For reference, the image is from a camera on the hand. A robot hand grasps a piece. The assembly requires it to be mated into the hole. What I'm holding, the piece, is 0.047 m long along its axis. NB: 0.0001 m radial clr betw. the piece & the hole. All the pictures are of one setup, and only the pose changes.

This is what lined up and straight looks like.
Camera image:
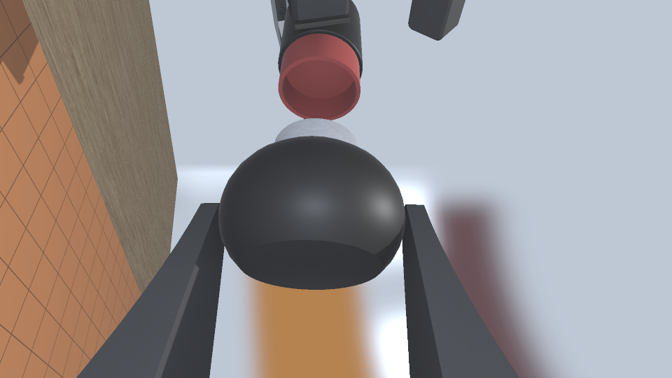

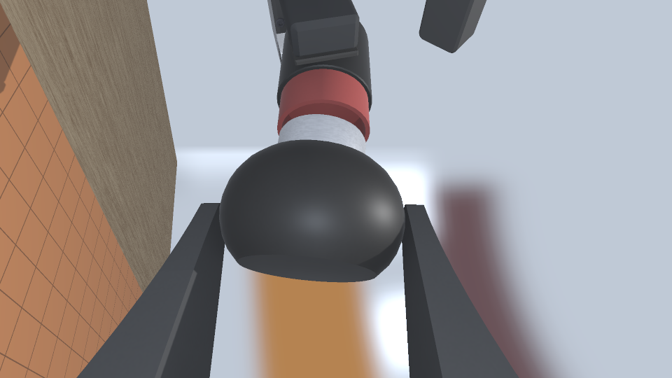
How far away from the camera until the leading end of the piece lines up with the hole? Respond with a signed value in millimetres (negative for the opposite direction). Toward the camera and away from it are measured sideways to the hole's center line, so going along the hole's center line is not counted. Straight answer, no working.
2.4

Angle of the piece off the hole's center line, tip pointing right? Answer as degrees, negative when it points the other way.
4
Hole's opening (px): (323, 133)

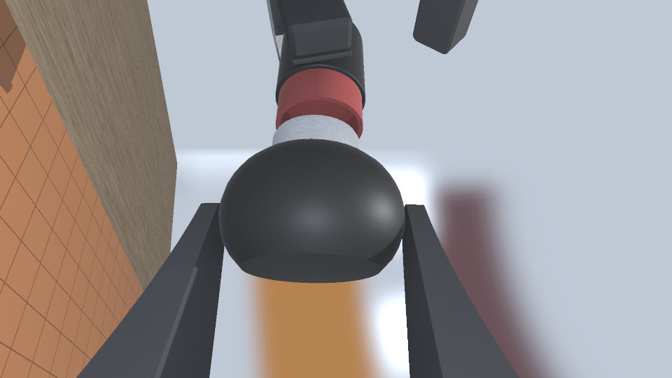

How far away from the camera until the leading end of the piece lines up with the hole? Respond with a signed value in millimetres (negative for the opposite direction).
6.2

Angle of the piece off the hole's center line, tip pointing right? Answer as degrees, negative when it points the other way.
0
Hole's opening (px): (319, 128)

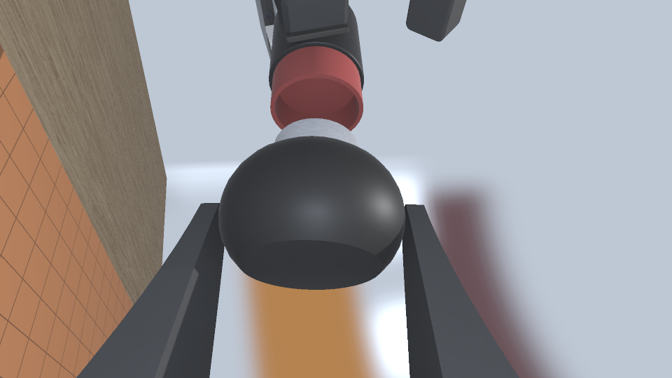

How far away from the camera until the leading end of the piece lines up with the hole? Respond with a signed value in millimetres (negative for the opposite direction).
-6.6

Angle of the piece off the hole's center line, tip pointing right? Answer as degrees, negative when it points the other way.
3
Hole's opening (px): (317, 111)

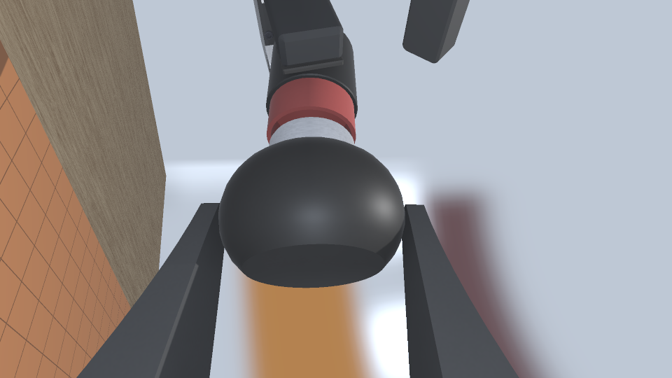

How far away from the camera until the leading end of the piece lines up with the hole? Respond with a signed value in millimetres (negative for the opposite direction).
3.9

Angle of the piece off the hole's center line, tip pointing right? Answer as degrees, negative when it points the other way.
-2
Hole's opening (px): (311, 138)

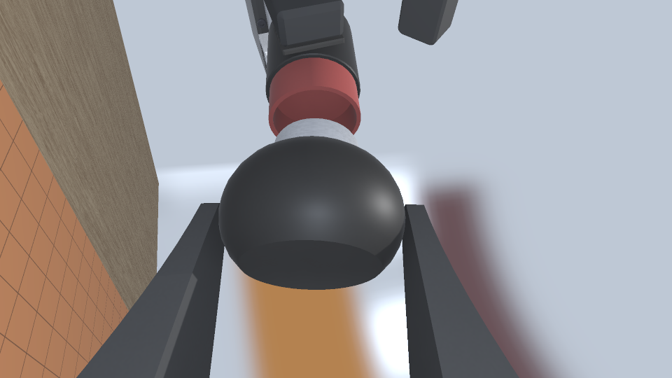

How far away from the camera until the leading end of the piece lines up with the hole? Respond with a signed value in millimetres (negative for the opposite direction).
-3.9

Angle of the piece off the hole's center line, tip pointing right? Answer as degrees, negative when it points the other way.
5
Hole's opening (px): (315, 122)

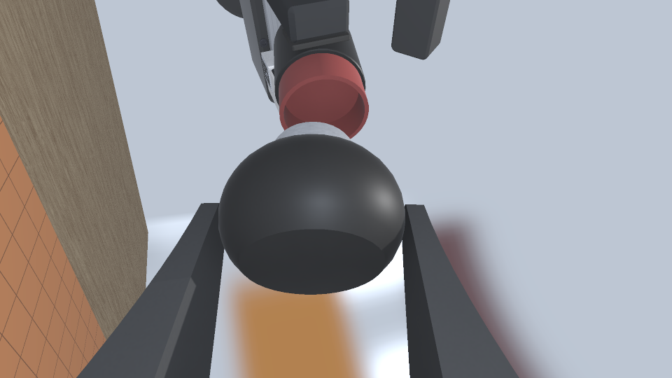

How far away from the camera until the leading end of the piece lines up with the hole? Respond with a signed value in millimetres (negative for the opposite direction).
-7.0

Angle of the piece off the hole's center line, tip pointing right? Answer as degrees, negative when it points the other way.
5
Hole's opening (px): (324, 115)

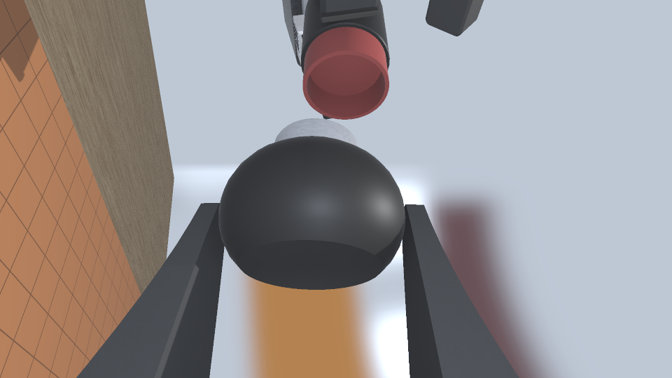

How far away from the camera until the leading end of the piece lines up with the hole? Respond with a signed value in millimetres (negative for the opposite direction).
-5.5

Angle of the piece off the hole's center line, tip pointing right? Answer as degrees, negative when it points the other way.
0
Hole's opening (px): (345, 88)
